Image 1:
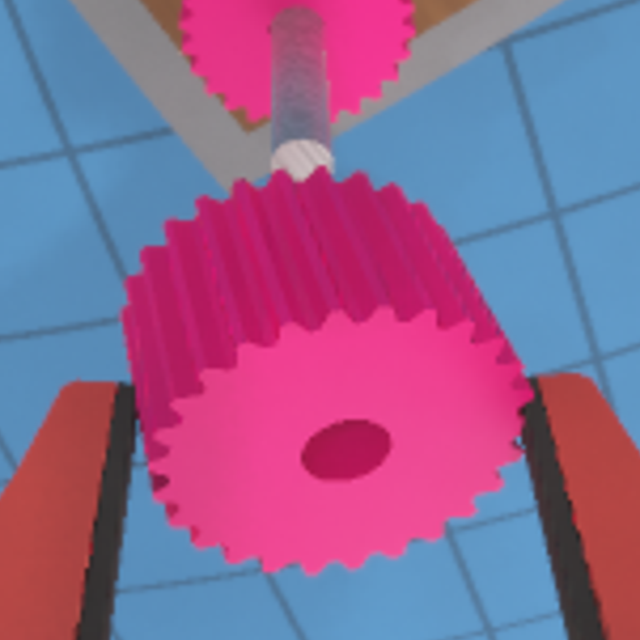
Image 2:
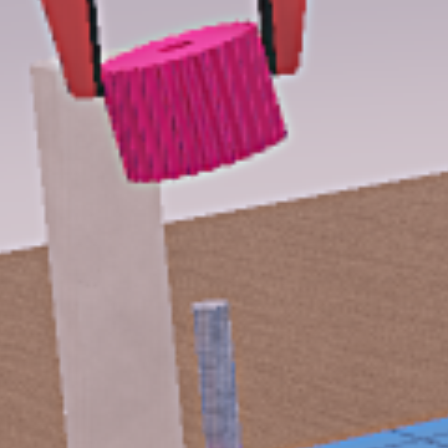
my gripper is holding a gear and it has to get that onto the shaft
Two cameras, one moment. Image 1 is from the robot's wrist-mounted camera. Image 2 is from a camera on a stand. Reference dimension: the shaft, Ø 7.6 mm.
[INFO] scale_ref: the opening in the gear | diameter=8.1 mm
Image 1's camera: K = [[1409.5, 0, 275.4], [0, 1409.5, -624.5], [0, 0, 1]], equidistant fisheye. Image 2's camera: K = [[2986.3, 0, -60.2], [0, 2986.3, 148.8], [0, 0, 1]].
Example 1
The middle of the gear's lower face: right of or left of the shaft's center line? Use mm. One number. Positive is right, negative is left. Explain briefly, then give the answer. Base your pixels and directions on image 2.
Leading end at x=206, y=156, shaft at x=210, y=304
Gap along the axis ≈ 31.4 mm
Pushed straight on, it lands at x=220, y=305
Its miss has a component of 9.7 px right
Scale that way ≈ 4.82 px/mm
Offset = 9.7 / 4.82 = 2.0 mm
So: 2.0
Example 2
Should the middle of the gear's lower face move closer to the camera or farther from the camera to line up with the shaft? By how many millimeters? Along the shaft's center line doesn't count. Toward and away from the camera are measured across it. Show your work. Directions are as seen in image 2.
Image 2: leading end at x=206, y=156, shaft at x=210, y=304
Image 1: leading end at x=291, y=302, shaft at x=301, y=165
Let g be the gap along the axis, d the offset away from image 2's camera, and s the offset to the right in image 2
s ≈ 2.0 mm
In image 2 it looks 30.4 mm out along the axis: 0.98 g + 0.19 d = 30.4
In image 1 it looks 14.7 mm out along the axis: 0.53 g + 0.82 d - 0.21 s = 14.7
Solving: g = 31.4 mm, d = -1.8 mm
So: 1.8 mm farther
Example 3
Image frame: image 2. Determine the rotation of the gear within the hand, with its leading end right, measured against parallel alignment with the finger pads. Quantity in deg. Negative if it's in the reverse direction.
11
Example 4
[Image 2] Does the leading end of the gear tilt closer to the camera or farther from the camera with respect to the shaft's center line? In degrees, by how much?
2° farther
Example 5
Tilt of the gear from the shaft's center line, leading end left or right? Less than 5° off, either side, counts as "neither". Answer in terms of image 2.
right
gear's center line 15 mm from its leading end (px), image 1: x=324, y=392
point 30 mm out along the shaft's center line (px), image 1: x=306, y=310
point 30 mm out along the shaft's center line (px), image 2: x=197, y=162
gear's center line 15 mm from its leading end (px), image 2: x=186, y=87
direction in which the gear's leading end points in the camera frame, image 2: [0.29, 0.94, 0.16]
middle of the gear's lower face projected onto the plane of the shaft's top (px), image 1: x=289, y=150
